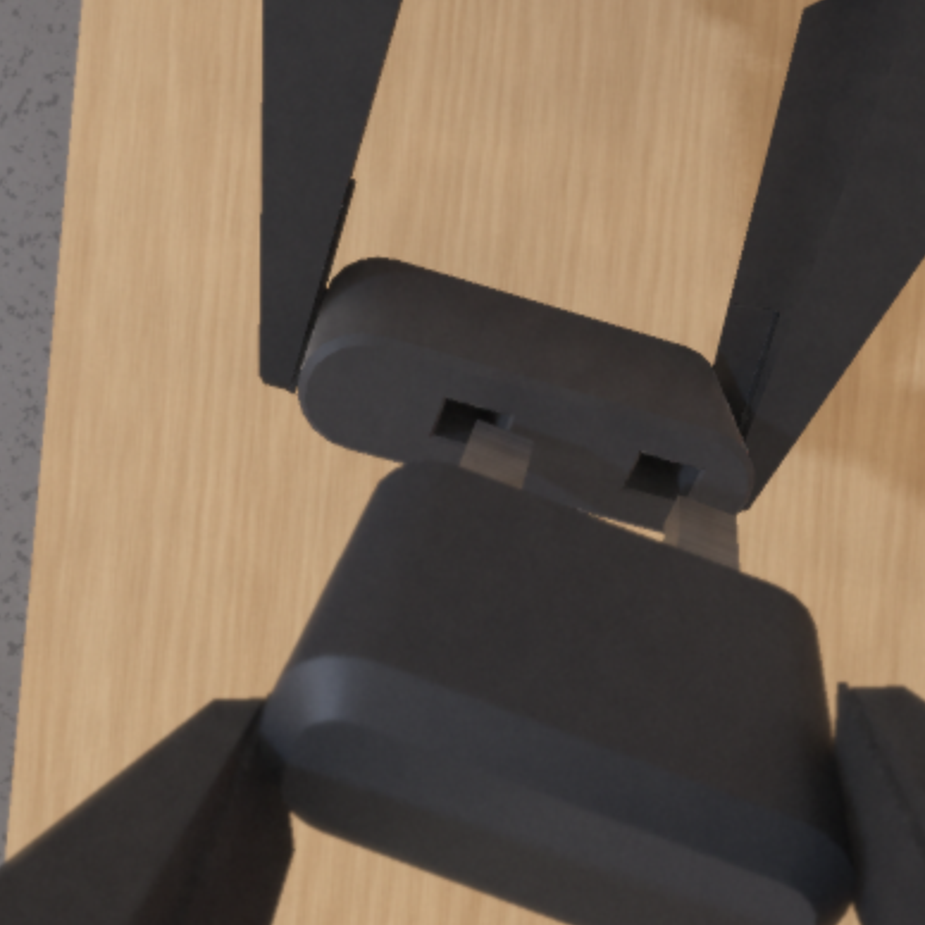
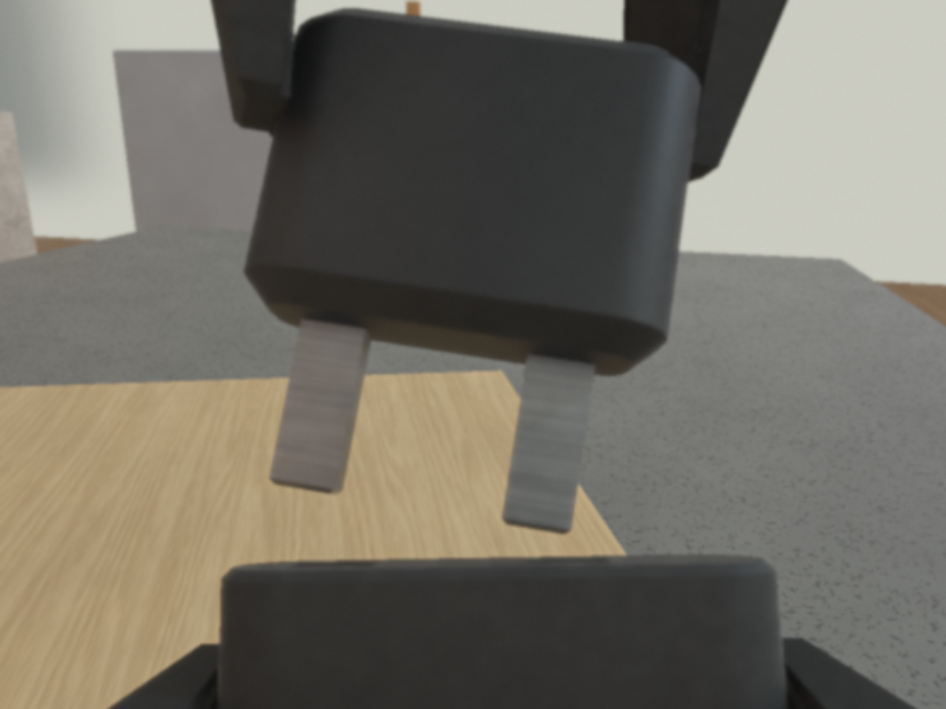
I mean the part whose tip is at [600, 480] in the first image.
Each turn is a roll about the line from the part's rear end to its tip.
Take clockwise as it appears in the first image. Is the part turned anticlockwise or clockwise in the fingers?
clockwise

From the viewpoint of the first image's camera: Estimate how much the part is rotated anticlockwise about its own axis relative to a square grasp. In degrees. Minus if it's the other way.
-21

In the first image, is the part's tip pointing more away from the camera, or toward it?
away

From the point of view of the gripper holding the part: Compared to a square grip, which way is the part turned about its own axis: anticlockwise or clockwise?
clockwise
